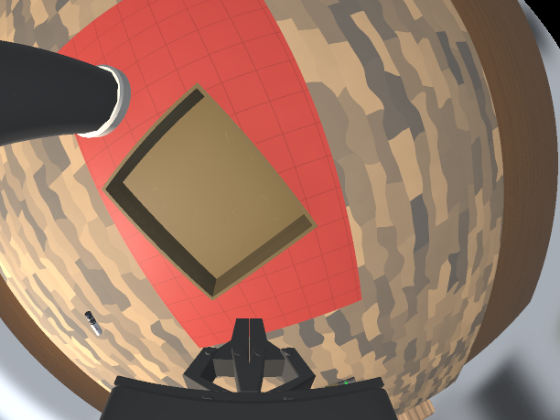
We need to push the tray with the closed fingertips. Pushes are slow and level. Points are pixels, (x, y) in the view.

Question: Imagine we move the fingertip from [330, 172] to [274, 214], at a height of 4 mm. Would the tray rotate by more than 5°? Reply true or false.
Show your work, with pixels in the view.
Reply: In the view, it goes mostly left.
The center of mass is at [207, 197].
The push's line passes below the center of mass.
Pushing left, below the center of mass, turns it clockwise.
Answer: true
